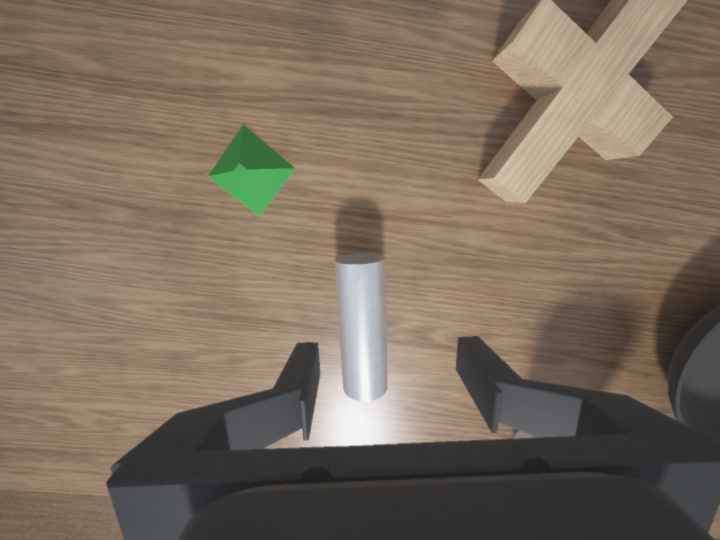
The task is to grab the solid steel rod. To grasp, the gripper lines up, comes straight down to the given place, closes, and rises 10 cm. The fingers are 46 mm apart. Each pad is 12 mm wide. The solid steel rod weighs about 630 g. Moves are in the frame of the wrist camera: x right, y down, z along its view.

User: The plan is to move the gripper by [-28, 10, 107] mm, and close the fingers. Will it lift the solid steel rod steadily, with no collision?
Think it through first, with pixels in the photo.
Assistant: Open fingertips: [300, 326] and [366, 324]
Their height above the table: 14 mm
Way in: a finger hits the solid steel rod at [368, 344].
Answer: No.
